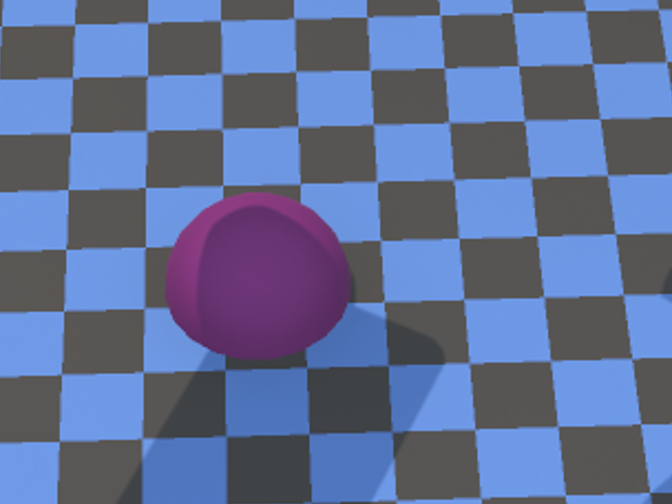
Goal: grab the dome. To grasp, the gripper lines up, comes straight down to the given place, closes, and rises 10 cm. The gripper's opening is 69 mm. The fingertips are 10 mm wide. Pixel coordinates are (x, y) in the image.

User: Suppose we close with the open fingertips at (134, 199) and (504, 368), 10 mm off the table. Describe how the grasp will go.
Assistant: It slips out of the fingers as they lift.
